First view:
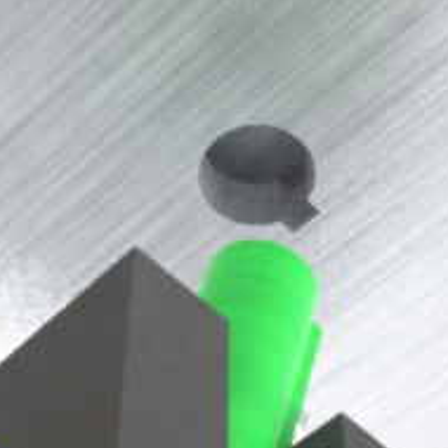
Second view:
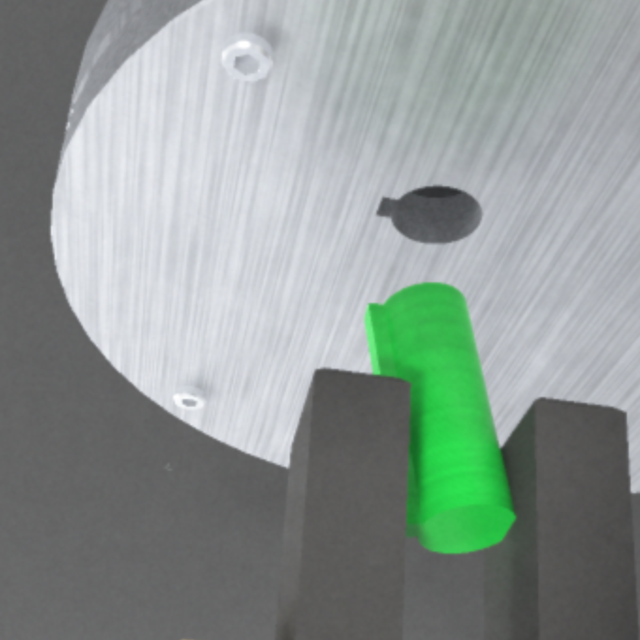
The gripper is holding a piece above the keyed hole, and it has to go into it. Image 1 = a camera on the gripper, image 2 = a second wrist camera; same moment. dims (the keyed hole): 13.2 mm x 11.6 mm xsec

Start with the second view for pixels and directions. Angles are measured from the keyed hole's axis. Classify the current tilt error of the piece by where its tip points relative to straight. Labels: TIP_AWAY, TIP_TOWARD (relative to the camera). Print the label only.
TIP_AWAY

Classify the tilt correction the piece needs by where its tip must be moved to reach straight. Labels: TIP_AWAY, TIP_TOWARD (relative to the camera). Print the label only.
TIP_TOWARD

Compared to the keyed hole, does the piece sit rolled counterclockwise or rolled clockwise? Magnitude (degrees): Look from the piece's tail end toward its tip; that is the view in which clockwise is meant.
Counterclockwise, 2°

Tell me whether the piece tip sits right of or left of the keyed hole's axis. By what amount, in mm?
Left, 1.3 mm

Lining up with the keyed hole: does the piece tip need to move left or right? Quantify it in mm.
Right, 1.3 mm

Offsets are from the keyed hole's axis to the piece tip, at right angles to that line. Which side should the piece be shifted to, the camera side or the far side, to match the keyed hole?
The far side, 1.5 mm.

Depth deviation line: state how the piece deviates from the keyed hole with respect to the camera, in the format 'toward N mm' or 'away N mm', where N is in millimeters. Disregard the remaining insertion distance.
toward 1.5 mm
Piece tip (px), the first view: x=261, y=287
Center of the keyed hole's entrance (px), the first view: x=257, y=176
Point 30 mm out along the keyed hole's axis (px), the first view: x=259, y=375
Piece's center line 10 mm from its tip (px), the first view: x=239, y=355
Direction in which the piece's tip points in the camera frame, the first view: [0.21, -0.69, 0.69]
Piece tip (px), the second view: x=423, y=312
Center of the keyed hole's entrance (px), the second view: x=436, y=216
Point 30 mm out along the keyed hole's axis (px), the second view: x=431, y=426
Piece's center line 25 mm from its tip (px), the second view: x=459, y=490
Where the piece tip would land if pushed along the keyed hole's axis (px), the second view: x=425, y=208
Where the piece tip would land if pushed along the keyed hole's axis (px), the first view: x=260, y=193

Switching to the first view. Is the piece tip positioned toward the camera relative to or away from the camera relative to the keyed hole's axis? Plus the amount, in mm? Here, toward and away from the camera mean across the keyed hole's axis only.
Away, 2.0 mm

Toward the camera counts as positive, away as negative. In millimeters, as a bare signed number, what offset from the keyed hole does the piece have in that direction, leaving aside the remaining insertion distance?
-2.0
